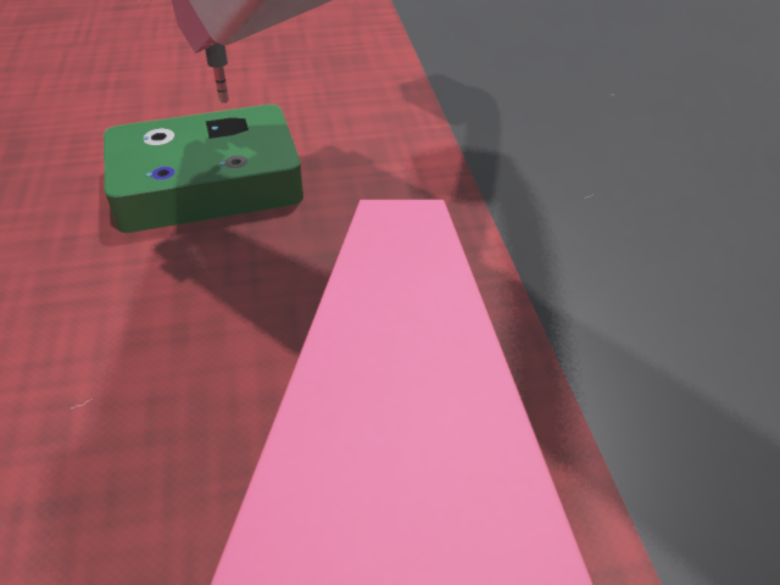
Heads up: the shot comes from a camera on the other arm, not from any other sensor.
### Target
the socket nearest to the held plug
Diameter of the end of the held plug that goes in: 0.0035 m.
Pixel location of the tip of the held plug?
(224, 101)

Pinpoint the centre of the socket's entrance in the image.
(236, 161)

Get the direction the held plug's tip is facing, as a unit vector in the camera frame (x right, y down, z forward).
[-0.01, 0.72, 0.70]

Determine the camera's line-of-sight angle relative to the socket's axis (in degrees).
57 degrees

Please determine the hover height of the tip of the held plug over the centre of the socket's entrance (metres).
0.0209 m

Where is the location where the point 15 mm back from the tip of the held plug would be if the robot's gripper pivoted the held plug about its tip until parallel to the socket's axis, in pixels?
(217, 60)

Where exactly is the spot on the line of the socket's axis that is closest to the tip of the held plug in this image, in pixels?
(227, 109)

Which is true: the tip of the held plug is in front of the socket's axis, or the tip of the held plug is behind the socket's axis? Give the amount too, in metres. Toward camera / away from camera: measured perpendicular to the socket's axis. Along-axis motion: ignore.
behind, 0.0059 m

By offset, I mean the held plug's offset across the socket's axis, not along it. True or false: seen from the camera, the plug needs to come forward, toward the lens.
True

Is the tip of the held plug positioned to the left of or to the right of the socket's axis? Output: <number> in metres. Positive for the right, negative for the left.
-0.0005

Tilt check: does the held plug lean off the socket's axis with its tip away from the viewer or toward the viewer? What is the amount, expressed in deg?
0 degrees

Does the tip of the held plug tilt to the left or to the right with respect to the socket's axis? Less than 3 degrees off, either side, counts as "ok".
ok

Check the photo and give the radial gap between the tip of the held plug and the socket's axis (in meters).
0.0059 m
